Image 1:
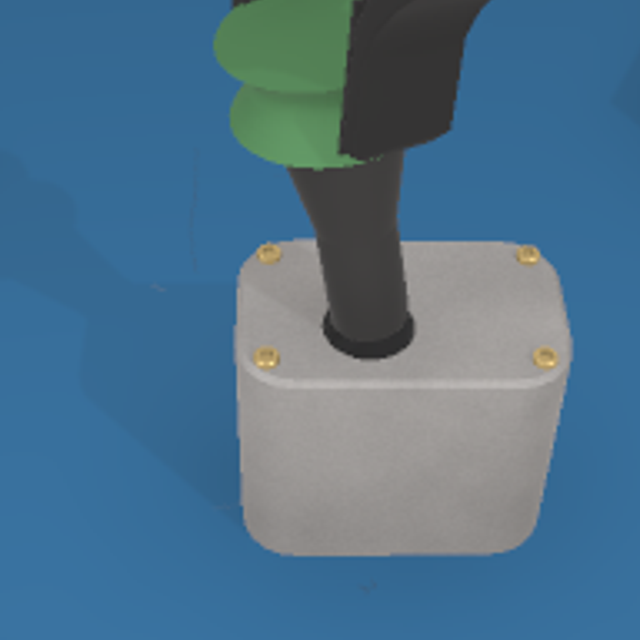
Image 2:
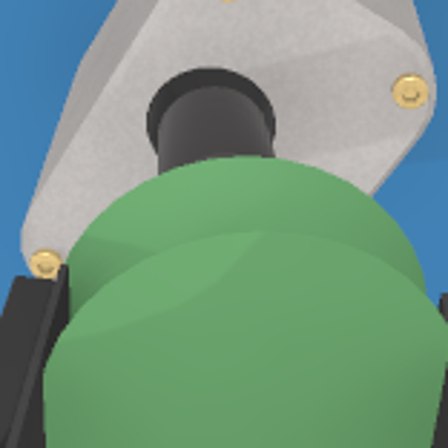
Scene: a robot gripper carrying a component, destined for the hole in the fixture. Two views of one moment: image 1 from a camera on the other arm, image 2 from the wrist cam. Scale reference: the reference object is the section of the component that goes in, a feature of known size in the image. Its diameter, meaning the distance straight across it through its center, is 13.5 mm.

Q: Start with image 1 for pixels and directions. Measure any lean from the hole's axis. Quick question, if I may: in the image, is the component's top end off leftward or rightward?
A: It is off 8.9° leftward.

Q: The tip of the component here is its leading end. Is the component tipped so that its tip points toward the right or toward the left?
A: Its tip points toward the right.

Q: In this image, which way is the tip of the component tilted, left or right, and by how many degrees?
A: Right, 8.9 degrees
